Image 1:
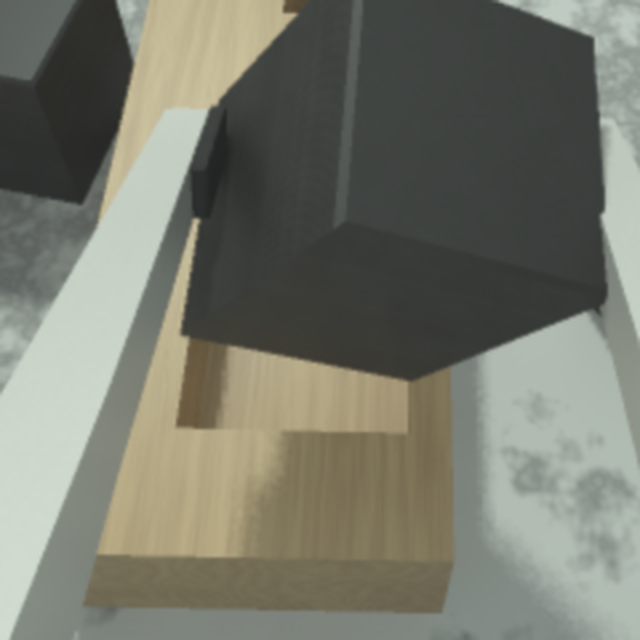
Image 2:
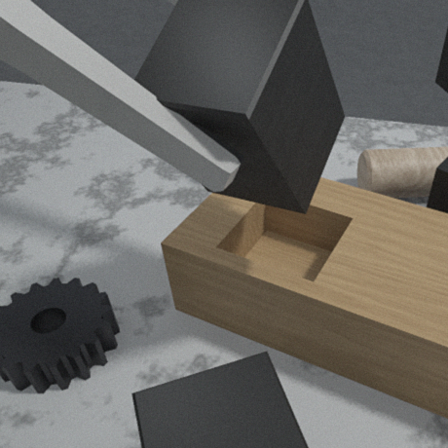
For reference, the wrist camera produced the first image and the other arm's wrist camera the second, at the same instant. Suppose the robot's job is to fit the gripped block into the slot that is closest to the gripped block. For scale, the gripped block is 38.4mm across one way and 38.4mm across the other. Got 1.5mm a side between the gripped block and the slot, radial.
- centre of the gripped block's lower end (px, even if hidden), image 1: [310, 239]
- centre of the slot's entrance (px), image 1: [301, 318]
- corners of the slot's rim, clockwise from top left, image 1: [207, 218], [411, 222], [410, 433], [174, 428]
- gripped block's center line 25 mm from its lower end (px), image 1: [386, 186]
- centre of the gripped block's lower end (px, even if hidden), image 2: [276, 156]
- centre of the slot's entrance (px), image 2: [287, 232]
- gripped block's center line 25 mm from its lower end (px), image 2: [249, 110]
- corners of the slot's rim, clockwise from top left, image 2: [265, 191], [353, 218], [313, 282], [215, 247]
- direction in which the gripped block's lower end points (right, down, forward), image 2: [0.26, 0.36, 0.89]
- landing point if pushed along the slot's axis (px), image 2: [276, 235]
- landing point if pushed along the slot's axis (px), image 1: [319, 333]
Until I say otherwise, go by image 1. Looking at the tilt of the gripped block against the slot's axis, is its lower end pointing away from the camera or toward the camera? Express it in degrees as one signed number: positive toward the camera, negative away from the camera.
-13
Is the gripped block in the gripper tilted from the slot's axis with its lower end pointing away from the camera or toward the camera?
away
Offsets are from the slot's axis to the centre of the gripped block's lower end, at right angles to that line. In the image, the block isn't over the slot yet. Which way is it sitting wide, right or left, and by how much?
Right, 3 mm
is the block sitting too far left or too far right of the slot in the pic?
too far right
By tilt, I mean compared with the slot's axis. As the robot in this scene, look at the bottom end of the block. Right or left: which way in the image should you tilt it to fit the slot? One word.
right
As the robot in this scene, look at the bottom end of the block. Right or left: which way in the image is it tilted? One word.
left
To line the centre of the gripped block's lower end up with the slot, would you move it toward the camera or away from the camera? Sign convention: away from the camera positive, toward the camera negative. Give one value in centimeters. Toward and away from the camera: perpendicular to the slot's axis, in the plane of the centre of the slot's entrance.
+0.4
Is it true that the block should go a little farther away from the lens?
Yes
